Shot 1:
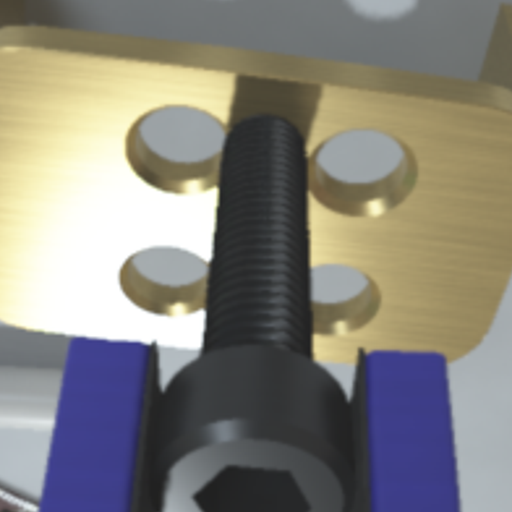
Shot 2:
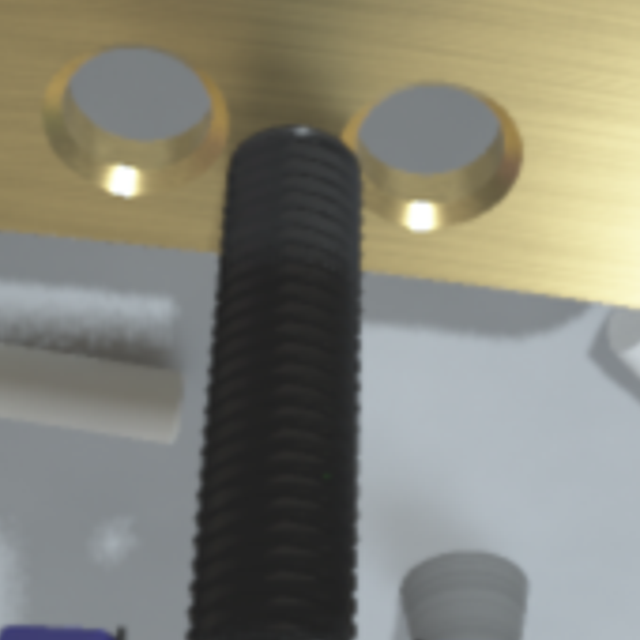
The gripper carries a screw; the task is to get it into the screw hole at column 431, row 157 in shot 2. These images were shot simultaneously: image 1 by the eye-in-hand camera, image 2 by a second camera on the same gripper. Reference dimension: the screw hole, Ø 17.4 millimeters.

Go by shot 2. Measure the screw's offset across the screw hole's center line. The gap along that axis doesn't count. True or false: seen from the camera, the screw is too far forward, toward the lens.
False
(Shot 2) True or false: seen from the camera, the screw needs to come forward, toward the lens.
True
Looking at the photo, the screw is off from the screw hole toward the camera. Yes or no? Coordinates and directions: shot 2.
No
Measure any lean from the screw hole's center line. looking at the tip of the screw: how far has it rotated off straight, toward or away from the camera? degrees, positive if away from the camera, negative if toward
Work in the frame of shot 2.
-7°
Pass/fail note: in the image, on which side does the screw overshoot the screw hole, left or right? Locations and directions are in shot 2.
Left
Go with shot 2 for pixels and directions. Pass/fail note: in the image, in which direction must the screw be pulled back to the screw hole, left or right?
Right
